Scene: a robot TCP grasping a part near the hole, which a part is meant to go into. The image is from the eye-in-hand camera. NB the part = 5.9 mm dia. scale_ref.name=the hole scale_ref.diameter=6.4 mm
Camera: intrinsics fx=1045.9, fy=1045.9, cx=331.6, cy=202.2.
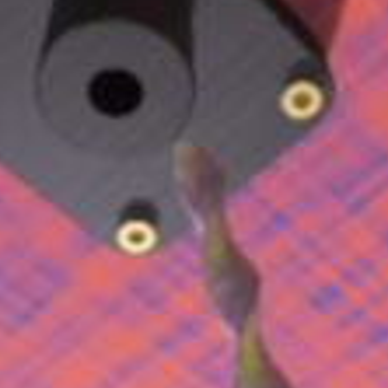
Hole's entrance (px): (115, 93)
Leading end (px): (194, 153)
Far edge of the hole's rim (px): (115, 118)
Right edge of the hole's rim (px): (144, 94)
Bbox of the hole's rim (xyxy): [86, 67, 144, 117]
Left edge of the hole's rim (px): (86, 91)
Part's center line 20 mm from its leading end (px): (234, 290)
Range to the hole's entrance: 12.1 cm
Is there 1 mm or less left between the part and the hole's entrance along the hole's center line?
No
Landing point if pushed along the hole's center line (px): (193, 134)
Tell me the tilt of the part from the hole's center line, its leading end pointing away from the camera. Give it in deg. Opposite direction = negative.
-14
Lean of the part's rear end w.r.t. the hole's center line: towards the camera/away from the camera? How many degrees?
14 deg away
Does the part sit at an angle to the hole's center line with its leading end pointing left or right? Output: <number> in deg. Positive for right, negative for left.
-11
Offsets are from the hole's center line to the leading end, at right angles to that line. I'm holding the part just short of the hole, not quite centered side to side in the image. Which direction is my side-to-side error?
Rightward.
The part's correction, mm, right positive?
-9.0 mm
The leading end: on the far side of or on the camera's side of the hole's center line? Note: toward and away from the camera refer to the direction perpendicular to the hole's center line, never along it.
Far side
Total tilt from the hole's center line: 18 deg
